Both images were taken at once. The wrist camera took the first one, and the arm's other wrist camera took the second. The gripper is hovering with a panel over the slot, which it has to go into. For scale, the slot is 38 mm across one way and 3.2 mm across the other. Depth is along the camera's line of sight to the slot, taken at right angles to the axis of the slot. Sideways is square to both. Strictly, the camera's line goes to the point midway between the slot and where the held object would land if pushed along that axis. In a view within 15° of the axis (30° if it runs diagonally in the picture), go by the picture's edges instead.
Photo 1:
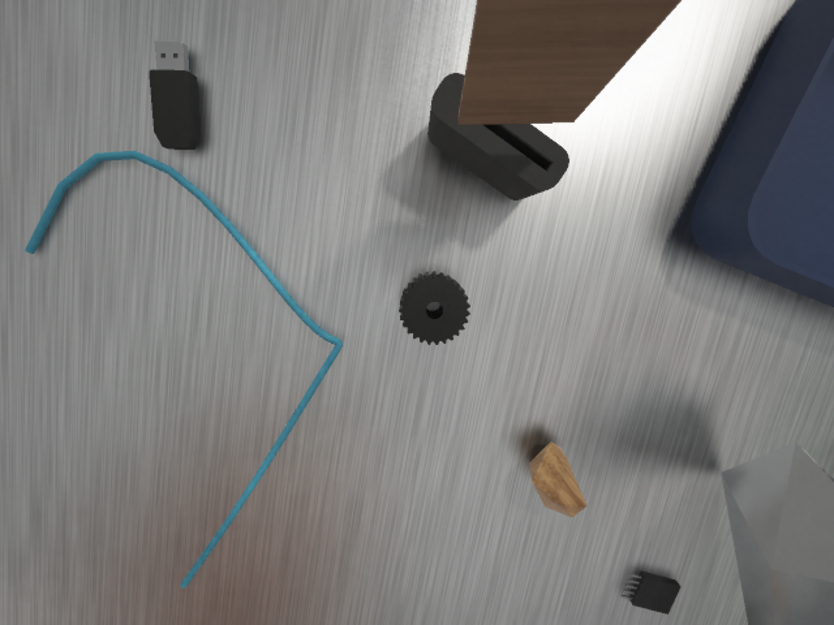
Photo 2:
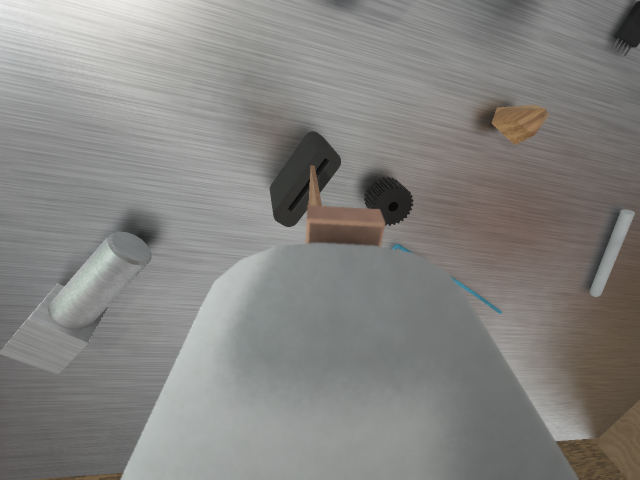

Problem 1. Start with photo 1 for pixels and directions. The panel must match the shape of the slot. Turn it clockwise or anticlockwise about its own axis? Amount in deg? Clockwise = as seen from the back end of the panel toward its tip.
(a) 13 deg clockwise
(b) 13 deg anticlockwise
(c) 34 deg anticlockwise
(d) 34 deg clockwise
d
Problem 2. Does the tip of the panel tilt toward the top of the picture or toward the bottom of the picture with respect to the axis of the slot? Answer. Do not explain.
down
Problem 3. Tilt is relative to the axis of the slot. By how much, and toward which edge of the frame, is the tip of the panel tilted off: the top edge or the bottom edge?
6° toward the bottom edge
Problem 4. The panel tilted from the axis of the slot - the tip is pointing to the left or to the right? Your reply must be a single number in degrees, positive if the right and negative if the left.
2
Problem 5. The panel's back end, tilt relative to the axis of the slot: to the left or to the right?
left
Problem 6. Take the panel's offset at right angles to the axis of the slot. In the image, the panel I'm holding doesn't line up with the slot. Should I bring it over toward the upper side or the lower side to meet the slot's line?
lower
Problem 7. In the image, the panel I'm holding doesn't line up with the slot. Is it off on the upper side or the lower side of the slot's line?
upper
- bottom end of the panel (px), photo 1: (515, 120)
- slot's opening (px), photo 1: (507, 136)
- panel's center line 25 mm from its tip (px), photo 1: (534, 84)
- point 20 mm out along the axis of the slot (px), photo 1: (520, 121)
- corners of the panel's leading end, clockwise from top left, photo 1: (457, 118), (573, 116), (573, 123), (457, 124)
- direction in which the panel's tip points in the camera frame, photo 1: [0.04, -0.07, 1.00]
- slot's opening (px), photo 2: (308, 185)
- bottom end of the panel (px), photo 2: (310, 197)
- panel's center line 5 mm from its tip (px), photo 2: (311, 201)
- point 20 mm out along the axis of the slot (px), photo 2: (313, 198)
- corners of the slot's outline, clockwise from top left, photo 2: (325, 158), (329, 161), (292, 211), (288, 209)
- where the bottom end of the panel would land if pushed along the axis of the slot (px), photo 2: (306, 187)
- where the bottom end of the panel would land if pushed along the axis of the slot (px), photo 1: (504, 132)
